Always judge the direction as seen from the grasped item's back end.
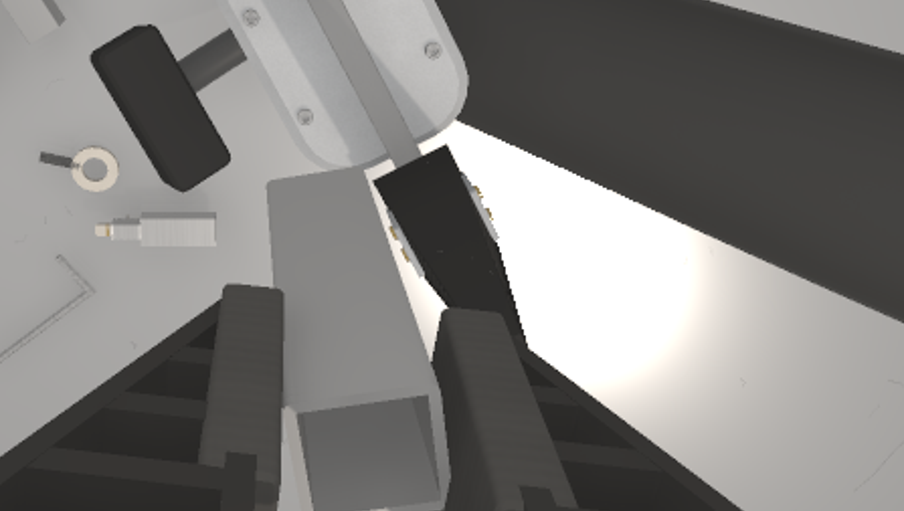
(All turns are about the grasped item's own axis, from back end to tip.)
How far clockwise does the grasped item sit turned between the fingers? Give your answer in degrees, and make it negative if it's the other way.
-15
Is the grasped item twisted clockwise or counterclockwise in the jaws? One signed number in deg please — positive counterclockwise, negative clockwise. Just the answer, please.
+15
